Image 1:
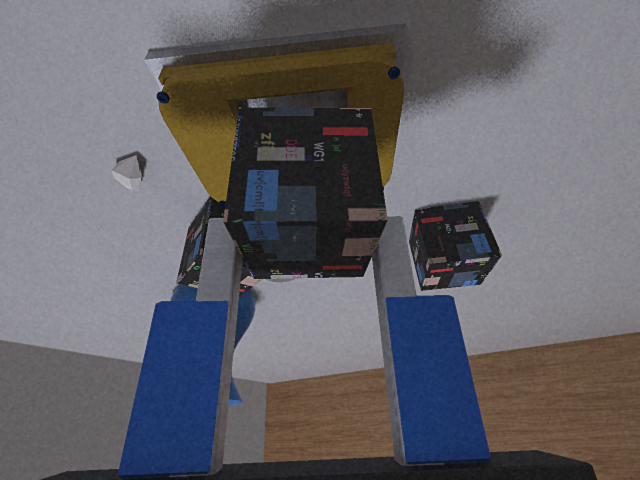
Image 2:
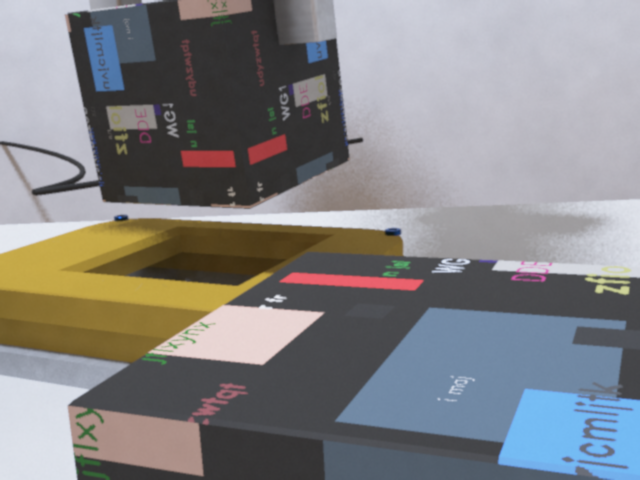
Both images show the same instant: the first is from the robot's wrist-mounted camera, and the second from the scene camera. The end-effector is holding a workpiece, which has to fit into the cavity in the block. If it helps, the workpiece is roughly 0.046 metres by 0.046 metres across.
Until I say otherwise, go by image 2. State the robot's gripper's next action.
Tilt the workpiece's back end 4 deg to the right and 4 deg further from the camera, pivoting on its leading end. Twist it 6 deg anticlockwise, as seen from its back end. Move the workpiece 8.3 mm to the left and 5.0 mm nearer to the camera. Then guide it straight in.

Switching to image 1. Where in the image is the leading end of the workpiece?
(306, 154)

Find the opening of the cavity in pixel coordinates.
(299, 144)

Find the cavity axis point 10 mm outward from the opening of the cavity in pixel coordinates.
(299, 159)

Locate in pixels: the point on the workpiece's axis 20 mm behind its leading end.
(307, 193)

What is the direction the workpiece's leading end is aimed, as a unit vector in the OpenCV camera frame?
[-0.03, -0.89, 0.45]

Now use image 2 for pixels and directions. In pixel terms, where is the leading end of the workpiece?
(229, 181)

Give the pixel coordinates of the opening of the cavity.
(203, 251)

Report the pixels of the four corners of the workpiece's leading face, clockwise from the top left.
(102, 202), (214, 159), (350, 160), (250, 209)

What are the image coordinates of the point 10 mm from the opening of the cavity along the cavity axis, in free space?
(199, 213)

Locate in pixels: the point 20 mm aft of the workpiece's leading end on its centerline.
(218, 104)

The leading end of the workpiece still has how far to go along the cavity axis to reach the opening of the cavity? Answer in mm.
17.0 mm

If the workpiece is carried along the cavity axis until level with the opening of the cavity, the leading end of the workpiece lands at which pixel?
(234, 244)

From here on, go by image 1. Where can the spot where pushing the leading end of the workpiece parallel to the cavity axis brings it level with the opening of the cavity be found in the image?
(305, 127)

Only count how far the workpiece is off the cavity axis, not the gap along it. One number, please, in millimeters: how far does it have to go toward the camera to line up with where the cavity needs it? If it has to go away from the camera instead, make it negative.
-9.2 mm
